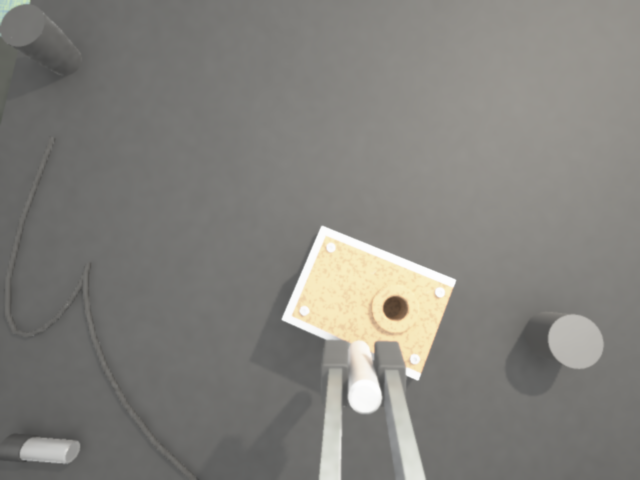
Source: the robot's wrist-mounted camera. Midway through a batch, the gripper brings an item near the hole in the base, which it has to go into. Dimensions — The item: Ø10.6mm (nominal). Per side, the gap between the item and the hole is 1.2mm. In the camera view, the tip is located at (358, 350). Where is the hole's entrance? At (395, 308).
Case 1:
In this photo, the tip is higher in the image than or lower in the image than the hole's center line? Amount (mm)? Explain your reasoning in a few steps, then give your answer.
Tip at (358, 350), hole at (395, 308)
Gap along the axis ≈ 1.4 mm
Pushed straight in, it lands at (358, 350)
Its miss has a component of 41.9 px toward the bottom of the picture
Scale that way ≈ 2.0 px/mm
Offset = 41.9 / 2.0 = 21.0 mm
=> Lower, 21.0 mm

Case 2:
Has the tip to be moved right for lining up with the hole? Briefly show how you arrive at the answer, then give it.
Tip at (358, 350), hole at (395, 308)
Gap along the axis ≈ 1.4 mm
Pushed straight in, it lands at (358, 350)
Its miss has a component of 37.4 px left
Scale that way ≈ 1.96 px/mm
Offset = 37.4 / 1.96 = 19.1 mm
=> Yes

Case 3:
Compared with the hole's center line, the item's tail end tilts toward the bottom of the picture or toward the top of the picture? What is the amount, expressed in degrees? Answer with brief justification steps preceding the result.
Tip at (358, 350)
50 mm back along its center line: (363, 384)
If it were straight, that would be at (363, 375)
The difference has a component of 8.9 px toward the bottom of the picture
At about 2.92 px/mm, that's 8.9 / 2.92 = 3.0 mm
Its tail end leans asin(3.0 / 50) = 3° that way, so its tip points toward the top of the picture
=> Down, 3°
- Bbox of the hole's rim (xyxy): [382, 296, 408, 321]
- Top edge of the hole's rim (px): (395, 296)
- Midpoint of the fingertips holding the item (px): (361, 358)
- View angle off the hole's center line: 8°
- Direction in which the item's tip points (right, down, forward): [0.06, 0.08, 0.99]
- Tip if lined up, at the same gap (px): (395, 308)
